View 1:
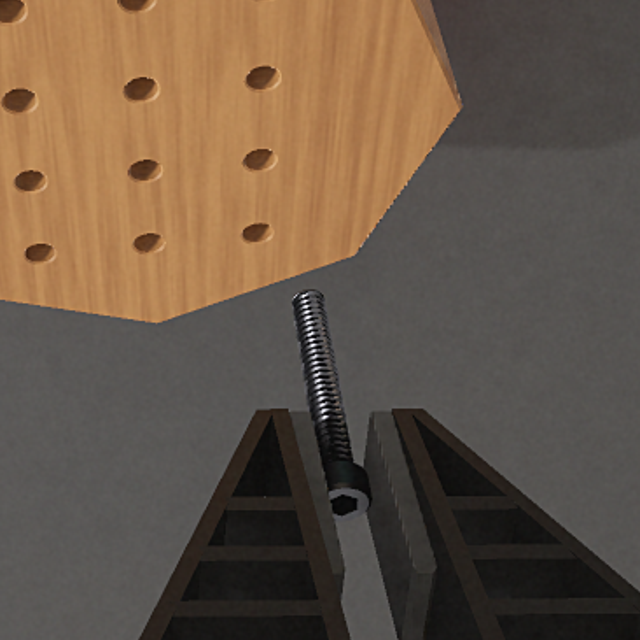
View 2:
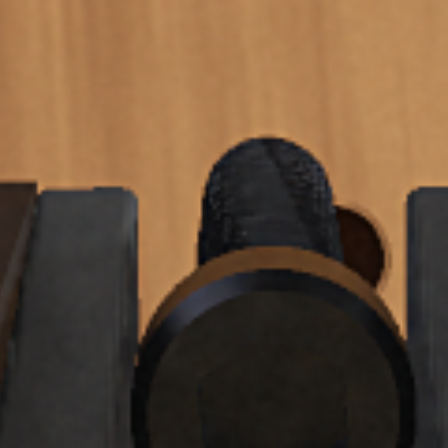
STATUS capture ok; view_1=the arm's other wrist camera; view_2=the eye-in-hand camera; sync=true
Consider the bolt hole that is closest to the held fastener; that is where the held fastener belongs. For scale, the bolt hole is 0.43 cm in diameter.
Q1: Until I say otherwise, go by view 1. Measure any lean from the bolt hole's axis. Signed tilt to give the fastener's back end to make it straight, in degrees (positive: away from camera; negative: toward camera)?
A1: +9°
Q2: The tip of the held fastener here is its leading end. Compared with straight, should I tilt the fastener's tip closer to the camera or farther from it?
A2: Closer to the camera.
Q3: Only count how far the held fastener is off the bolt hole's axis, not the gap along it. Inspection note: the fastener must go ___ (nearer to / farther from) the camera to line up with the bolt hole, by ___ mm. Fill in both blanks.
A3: Nearer to, 2.5 mm
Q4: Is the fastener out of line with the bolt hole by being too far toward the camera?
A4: No
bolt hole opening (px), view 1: (263, 79)
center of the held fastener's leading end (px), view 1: (307, 300)
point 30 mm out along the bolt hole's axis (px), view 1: (299, 261)
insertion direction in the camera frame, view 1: [-0.08, -0.77, 0.63]
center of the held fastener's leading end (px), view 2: (267, 198)
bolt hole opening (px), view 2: (330, 259)
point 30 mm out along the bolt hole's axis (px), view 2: (296, 277)
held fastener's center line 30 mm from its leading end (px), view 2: (273, 415)
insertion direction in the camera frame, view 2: [0.06, 0.12, 0.99]
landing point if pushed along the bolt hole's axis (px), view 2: (312, 197)
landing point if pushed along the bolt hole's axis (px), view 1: (266, 92)
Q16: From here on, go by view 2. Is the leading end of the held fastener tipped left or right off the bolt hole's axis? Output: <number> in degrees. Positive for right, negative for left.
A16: -3
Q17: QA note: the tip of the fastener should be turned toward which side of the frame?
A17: Right
